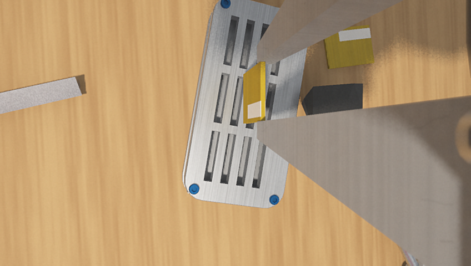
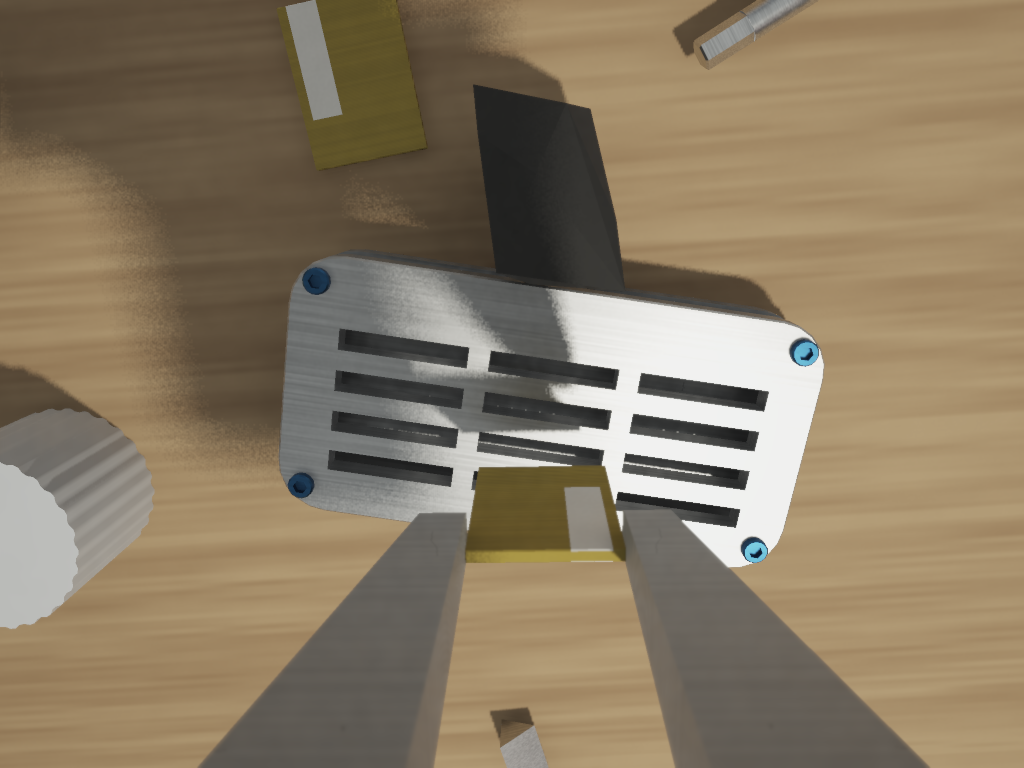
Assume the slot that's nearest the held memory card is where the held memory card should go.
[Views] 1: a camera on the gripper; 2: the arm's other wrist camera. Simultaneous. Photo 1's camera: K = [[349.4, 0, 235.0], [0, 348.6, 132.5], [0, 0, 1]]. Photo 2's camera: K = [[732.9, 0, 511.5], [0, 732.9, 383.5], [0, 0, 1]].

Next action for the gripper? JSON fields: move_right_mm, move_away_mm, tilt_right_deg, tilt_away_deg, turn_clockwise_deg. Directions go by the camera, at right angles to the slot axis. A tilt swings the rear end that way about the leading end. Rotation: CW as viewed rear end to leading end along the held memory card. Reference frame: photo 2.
{"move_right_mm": -0.1, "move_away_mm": 0.6, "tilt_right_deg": 0, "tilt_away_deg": -2, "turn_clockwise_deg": 10}
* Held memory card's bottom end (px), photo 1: [245, 99]
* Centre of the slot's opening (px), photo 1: [237, 101]
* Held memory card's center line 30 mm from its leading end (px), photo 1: [261, 91]
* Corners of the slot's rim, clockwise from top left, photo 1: [237, 75], [245, 77], [237, 126], [229, 125]
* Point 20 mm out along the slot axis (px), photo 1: [247, 97]
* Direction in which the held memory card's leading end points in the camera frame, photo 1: [-0.20, 0.00, 0.98]
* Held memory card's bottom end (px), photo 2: [541, 470]
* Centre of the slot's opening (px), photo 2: [540, 450]
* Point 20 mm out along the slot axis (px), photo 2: [542, 488]
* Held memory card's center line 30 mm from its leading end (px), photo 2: [545, 549]
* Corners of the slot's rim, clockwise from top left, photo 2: [479, 431], [604, 450], [601, 469], [476, 451]
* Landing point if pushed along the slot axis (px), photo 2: [540, 448]
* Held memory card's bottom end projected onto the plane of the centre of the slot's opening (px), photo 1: [238, 101]
